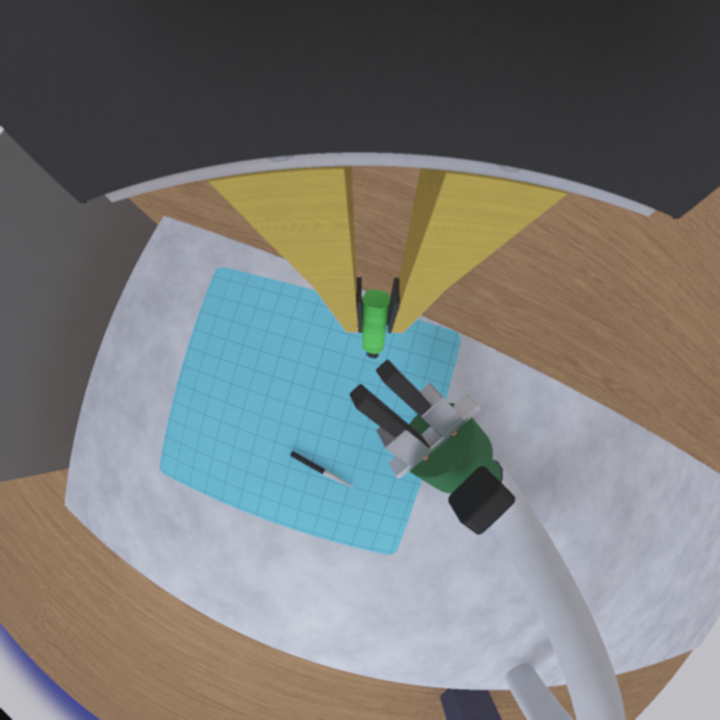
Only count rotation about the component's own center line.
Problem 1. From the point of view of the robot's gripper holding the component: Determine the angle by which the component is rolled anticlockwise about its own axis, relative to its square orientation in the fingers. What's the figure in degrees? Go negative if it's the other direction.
-12
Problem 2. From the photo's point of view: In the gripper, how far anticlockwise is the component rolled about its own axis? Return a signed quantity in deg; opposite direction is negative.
-12
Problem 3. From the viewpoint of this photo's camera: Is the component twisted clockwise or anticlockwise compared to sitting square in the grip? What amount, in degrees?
clockwise, 12°
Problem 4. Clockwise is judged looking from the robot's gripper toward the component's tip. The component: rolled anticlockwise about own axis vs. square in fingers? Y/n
no
